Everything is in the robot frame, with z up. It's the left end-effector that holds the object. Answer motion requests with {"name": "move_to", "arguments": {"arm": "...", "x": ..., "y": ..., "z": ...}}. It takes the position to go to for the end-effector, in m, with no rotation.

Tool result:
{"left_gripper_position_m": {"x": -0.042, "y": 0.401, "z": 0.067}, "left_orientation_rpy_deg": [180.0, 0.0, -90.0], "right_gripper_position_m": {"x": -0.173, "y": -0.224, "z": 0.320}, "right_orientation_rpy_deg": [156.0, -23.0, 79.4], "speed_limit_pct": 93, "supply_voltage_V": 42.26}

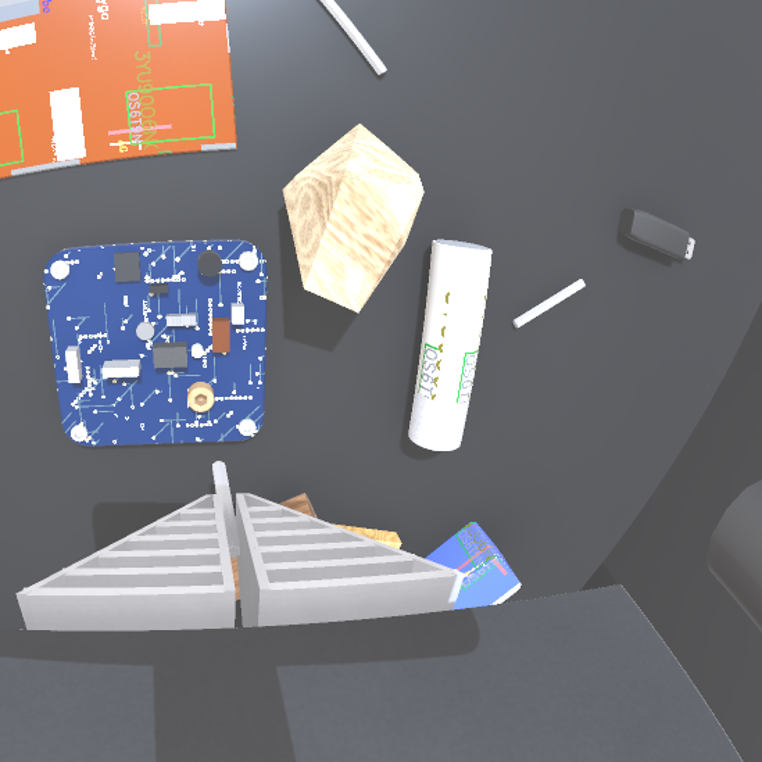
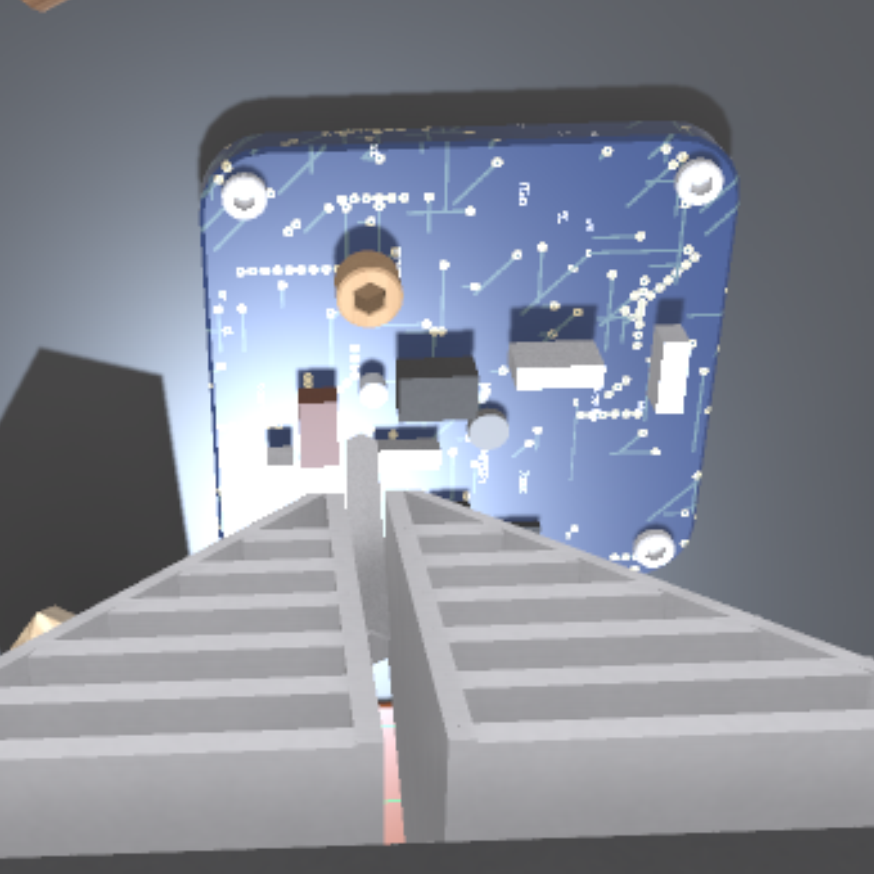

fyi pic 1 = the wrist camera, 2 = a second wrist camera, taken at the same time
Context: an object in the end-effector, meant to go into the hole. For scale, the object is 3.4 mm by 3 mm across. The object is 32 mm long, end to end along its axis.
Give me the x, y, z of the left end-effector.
{"x": -0.042, "y": 0.401, "z": 0.067}
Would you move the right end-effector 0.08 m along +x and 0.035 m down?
{"name": "move_to", "arguments": {"arm": "right", "x": -0.093, "y": -0.224, "z": 0.285}}
